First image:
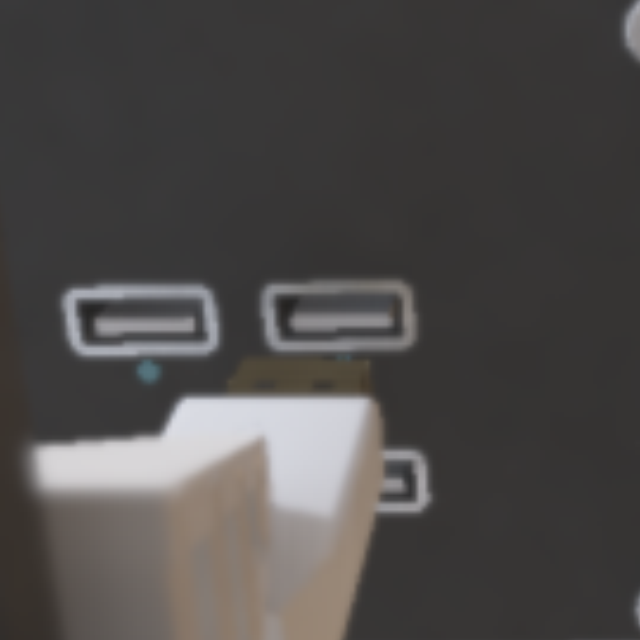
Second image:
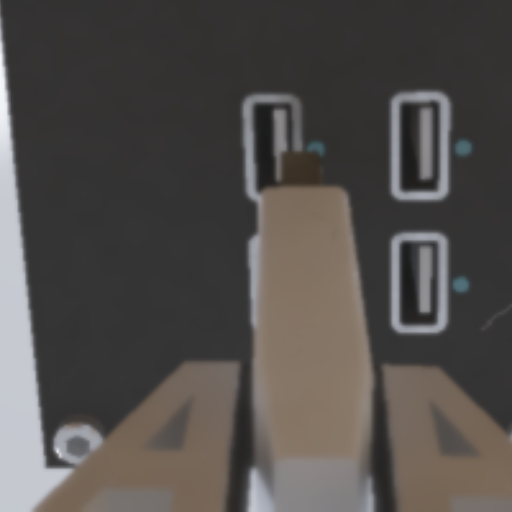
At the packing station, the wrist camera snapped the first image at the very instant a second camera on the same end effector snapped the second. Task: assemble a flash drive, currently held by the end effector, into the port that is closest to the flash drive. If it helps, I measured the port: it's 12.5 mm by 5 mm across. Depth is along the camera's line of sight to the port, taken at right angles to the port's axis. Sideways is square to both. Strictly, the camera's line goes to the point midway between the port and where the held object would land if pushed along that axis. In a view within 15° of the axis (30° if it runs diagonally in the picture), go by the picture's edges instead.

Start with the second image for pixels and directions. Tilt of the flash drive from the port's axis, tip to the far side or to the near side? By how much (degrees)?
0°

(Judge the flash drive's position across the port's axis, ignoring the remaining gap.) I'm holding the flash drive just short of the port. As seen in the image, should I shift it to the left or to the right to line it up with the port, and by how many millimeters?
To the left, 3.5 mm

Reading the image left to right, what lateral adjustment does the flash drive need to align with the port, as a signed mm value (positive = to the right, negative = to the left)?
-3.5 mm

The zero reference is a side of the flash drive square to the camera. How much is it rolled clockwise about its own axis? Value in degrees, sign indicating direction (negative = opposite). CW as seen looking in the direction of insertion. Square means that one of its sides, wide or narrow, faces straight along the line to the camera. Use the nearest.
+2

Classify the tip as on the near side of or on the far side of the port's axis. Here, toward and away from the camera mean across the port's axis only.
Far side
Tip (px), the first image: [307, 379]
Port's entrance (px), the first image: [339, 316]
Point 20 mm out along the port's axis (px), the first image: [304, 404]
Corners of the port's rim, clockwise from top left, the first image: [272, 294], [401, 291], [405, 338], [277, 341]
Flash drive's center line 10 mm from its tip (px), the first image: [287, 429]
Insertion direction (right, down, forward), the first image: [0.00, -0.40, 0.91]
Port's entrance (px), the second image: [273, 148]
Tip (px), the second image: [300, 195]
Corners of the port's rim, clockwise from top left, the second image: [251, 102], [291, 102], [294, 193], [255, 193]
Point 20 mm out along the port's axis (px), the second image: [265, 244]
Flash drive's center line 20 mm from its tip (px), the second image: [305, 311]
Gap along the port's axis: 7.3 mm
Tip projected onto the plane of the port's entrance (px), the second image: [300, 164]
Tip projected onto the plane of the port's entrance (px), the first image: [320, 348]
